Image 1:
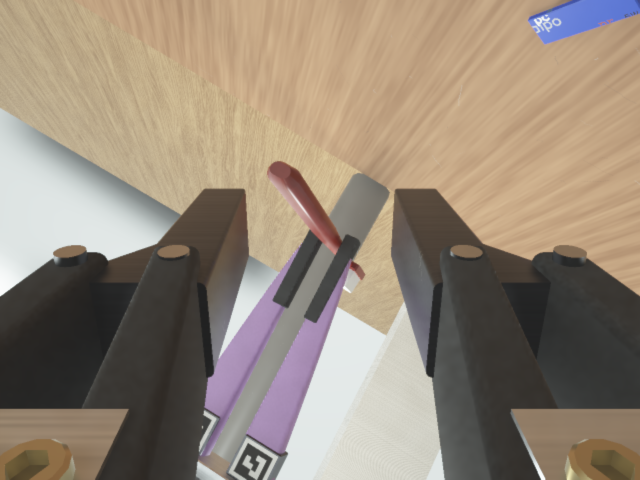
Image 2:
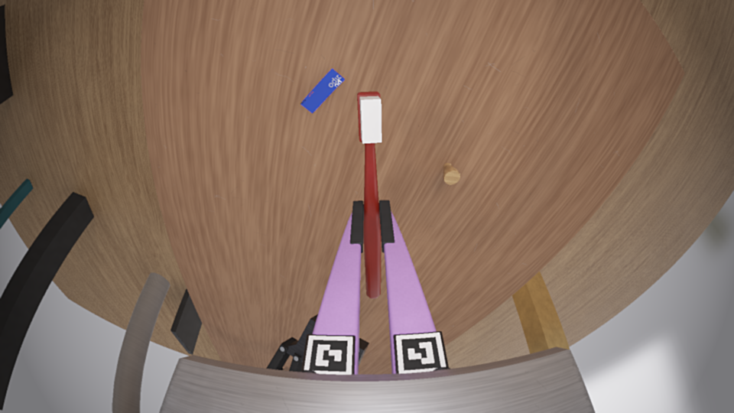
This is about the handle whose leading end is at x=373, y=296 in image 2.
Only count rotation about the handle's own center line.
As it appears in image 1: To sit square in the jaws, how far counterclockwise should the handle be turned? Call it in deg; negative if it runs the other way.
5.6
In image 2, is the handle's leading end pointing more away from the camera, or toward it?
away
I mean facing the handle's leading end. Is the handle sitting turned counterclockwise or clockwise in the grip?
clockwise
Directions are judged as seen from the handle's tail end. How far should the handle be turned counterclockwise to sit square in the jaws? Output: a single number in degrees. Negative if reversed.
-5.6
